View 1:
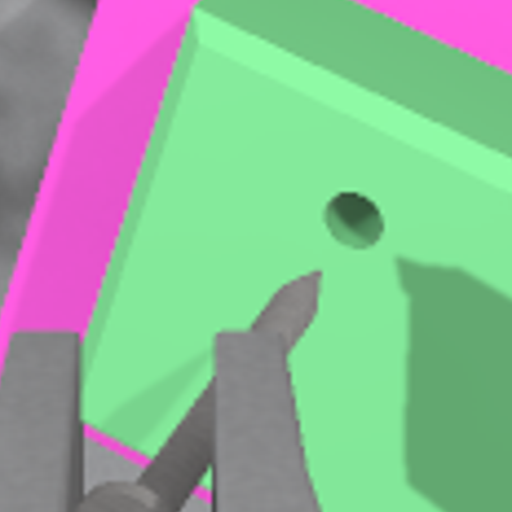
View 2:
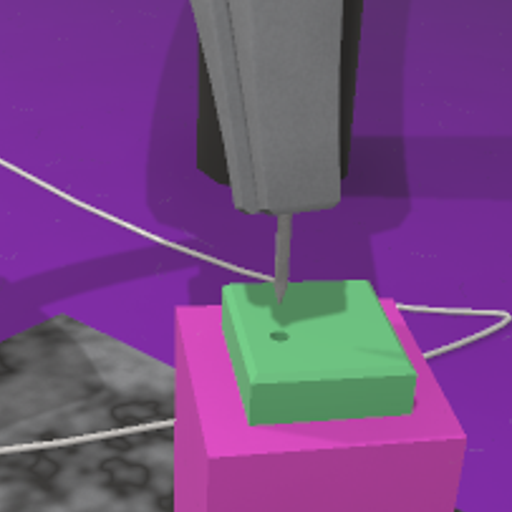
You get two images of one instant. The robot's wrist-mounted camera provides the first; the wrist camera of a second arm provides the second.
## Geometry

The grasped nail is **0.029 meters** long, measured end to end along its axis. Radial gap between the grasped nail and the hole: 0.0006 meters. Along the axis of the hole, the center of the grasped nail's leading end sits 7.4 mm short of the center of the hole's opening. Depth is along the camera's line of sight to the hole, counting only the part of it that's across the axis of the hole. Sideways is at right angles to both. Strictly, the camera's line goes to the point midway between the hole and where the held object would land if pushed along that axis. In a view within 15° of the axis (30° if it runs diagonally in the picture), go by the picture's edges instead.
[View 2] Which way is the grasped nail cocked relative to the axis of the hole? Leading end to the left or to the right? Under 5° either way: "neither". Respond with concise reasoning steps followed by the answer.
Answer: Leading end at (279, 304)
10 mm back along its center line: (282, 259)
If it were straight, that would be at (282, 259)
The difference has a component of 0.2 px to the left
At about 5.22 px/mm, that's 0.2 / 5.22 = 0.0 mm
Its rear end leans asin(0.0 / 10) = 0° that way
Answer: neither
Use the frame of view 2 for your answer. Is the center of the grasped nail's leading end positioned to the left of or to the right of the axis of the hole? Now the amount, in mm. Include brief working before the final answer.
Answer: Leading end at (279, 304), hole at (279, 336)
Gap along the axis ≈ 7.4 mm
Pushed straight in, it lands at (277, 335)
Its miss has a component of 2.3 px to the left
Scale that way ≈ 5.01 px/mm
Offset = 2.3 / 5.01 = 0.5 mm
Answer: 0.5 mm left
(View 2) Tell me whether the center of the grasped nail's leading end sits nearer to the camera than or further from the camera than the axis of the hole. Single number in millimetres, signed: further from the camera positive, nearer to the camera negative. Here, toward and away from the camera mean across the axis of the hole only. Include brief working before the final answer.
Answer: View 2: leading end at (279, 304), hole at (279, 336)
View 1: leading end at (318, 272), hole at (353, 220)
Let g be the gap along the axis, d the offset away from view 2's camera, and s the offset to the right in view 2
s ≈ -0.5 mm
In view 2 it looks 6.3 mm out along the axis: 0.86 g + 0.52 d = 6.3
In view 1 it looks 0.1 mm across the axis (right is positive): 1.0 d + 0.01 s = 0.1
Solving: g = 7.3 mm, d = 0.1 mm
Answer: 0.1
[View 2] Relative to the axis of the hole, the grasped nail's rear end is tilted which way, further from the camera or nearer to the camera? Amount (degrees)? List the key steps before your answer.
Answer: Leading end at (279, 304)
10 mm back along its center line: (282, 259)
If it were straight, that would be at (282, 259)
The difference has a component of 0.0 px nearer to the camera
At about 2.38 px/mm, that's 0.0 / 2.38 = 0.0 mm
Its rear end leans asin(0.0 / 10) = 0° that way
Answer: 0°
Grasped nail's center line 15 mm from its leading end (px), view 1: (226, 401)
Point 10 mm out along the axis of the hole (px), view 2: (282, 292)
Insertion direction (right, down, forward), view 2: [-0.12, 0.85, 0.52]
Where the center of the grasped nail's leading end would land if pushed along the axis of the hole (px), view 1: (358, 216)
